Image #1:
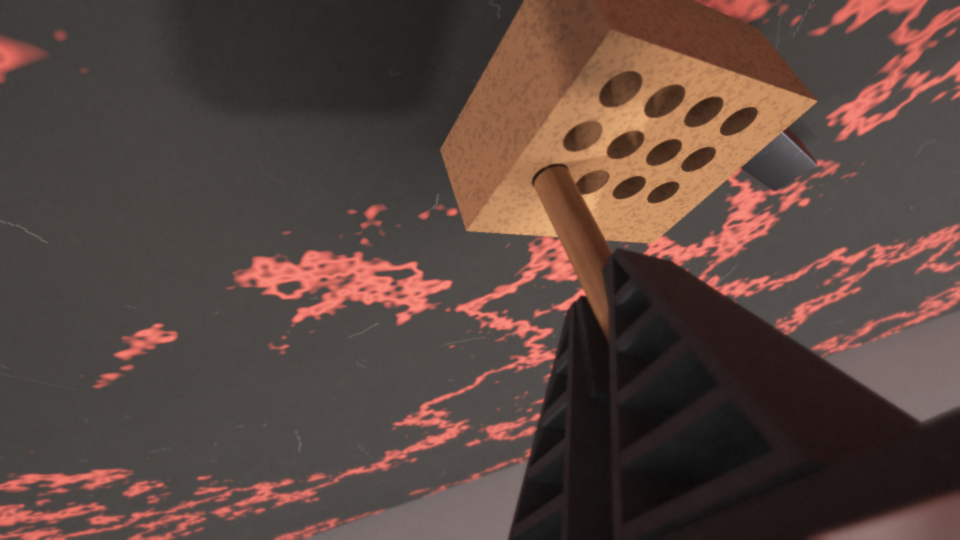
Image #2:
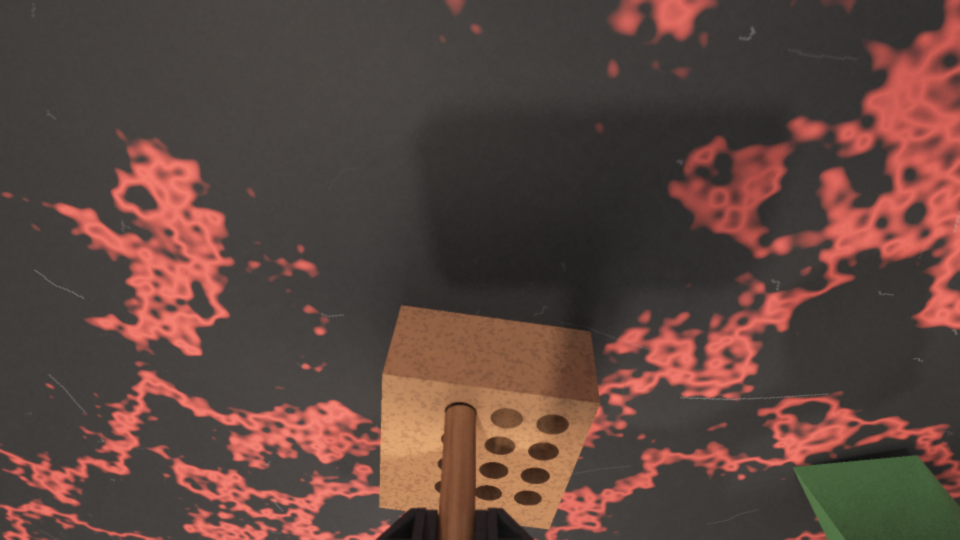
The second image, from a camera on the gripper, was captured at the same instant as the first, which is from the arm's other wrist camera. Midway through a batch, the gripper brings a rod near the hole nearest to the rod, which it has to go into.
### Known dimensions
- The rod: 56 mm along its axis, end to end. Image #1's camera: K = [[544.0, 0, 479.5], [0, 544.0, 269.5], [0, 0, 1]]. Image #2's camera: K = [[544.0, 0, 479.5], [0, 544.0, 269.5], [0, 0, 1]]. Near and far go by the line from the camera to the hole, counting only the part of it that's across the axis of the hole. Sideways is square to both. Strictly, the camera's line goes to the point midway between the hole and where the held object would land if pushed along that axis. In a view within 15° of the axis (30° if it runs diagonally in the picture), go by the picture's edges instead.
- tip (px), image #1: (550, 178)
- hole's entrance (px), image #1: (550, 176)
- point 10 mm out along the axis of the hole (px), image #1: (567, 215)
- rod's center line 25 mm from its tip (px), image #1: (600, 276)
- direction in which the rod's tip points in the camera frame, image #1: [-0.29, -0.80, 0.52]
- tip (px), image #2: (460, 413)
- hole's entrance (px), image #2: (460, 412)
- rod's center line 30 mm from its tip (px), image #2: (456, 535)
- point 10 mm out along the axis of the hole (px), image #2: (456, 447)
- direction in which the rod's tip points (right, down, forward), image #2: [0.00, -0.61, 0.80]
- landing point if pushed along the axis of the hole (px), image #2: (460, 412)
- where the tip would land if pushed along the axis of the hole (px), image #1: (550, 176)

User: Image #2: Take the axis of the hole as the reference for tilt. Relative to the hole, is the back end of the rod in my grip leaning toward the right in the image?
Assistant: Yes

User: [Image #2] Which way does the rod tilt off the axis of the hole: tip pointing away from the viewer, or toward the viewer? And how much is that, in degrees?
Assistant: 0°

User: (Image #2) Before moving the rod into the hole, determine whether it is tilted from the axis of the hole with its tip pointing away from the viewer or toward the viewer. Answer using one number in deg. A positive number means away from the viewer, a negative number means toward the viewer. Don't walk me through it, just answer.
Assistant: 0

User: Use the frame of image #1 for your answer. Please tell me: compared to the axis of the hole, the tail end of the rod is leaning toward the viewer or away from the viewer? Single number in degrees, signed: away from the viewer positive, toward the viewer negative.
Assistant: -3
